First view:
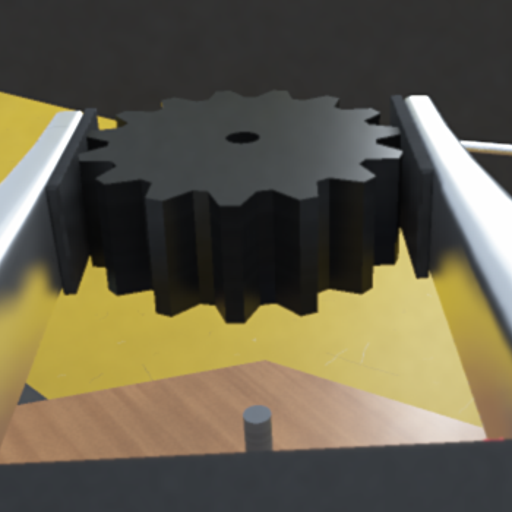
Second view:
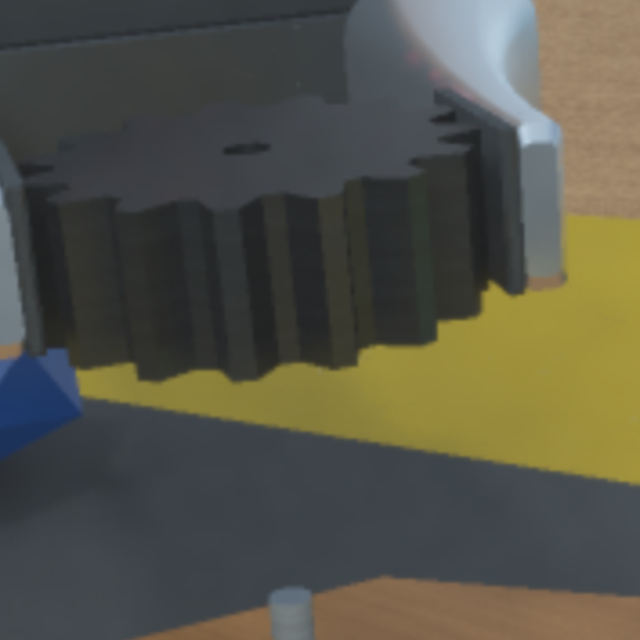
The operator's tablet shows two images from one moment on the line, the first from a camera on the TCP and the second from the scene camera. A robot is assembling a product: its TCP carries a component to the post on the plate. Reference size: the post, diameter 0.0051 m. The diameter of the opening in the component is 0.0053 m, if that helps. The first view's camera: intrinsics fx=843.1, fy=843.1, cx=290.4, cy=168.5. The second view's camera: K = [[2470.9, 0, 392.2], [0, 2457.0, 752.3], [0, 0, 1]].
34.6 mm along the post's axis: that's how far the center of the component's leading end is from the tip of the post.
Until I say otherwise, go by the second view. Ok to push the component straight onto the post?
Yes. It's lined up and straight, so guide it straight on.
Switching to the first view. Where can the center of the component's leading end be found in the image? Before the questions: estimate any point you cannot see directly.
[246, 239]
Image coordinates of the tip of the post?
[257, 414]
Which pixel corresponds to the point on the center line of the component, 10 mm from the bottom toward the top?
[244, 182]
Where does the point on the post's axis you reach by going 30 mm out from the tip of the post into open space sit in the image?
[248, 264]
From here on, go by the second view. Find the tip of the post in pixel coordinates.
[290, 596]
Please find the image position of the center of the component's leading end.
[264, 309]
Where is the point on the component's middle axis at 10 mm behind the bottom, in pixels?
[254, 219]
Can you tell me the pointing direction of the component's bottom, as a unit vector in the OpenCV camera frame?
[0.08, 0.89, 0.45]
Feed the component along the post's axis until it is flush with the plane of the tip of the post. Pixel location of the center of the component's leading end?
[289, 596]
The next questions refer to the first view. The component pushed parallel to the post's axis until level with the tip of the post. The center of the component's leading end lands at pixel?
[257, 413]
